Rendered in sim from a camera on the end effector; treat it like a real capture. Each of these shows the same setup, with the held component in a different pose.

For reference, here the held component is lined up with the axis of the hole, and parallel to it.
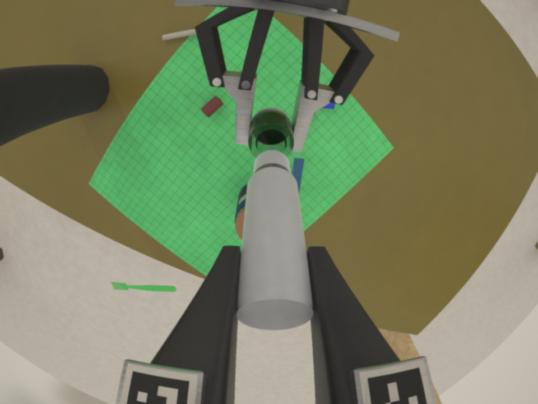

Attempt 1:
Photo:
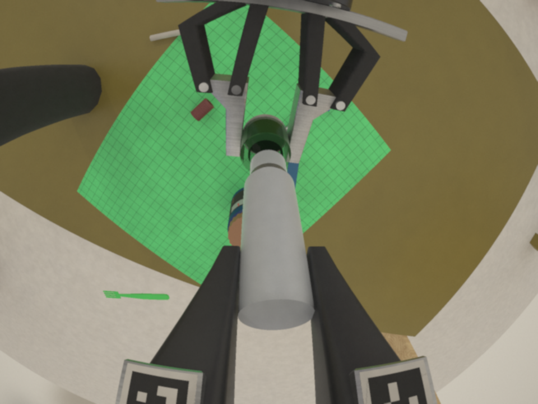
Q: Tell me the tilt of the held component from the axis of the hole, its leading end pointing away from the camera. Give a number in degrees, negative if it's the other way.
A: 0
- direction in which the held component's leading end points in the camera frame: [-0.03, -0.66, 0.75]
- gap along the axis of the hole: 4.6 mm

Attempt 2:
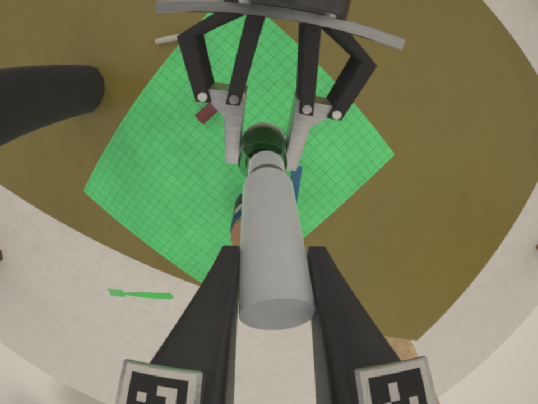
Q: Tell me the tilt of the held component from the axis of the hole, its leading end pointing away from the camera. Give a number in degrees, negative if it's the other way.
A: 0
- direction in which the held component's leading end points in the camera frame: [-0.05, -0.65, 0.76]
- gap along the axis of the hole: 5.1 mm

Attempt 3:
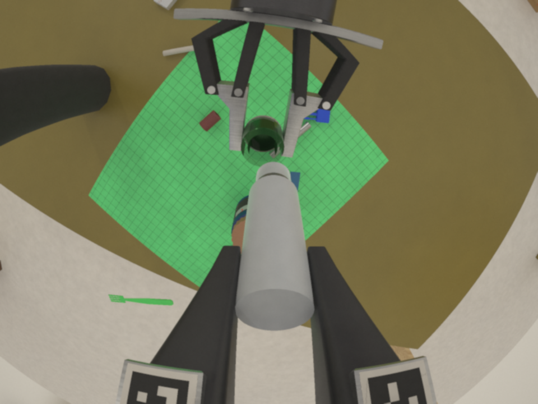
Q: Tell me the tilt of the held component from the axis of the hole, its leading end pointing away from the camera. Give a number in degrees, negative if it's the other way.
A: +3
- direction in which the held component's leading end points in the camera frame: [0.01, -0.55, 0.83]
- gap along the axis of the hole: 26.1 mm
